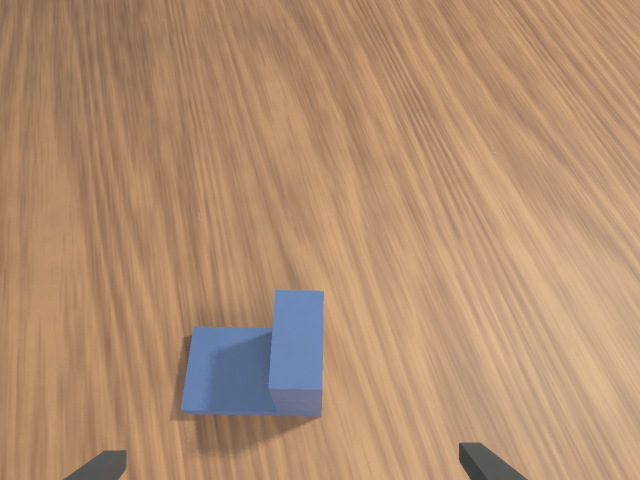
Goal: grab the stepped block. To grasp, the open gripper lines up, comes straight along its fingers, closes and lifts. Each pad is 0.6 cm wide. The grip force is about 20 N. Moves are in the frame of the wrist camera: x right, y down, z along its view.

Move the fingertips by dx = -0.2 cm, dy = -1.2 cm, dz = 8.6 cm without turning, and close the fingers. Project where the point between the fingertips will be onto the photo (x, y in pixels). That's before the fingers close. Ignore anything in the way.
(298, 352)

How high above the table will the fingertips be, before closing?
6.0 cm

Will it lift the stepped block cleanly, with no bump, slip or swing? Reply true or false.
true

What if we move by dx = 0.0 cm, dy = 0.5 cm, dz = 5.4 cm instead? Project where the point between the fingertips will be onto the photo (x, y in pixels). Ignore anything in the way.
(300, 409)

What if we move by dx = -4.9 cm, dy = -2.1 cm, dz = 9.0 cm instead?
(204, 332)

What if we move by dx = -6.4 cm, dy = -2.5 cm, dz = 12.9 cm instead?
(195, 311)
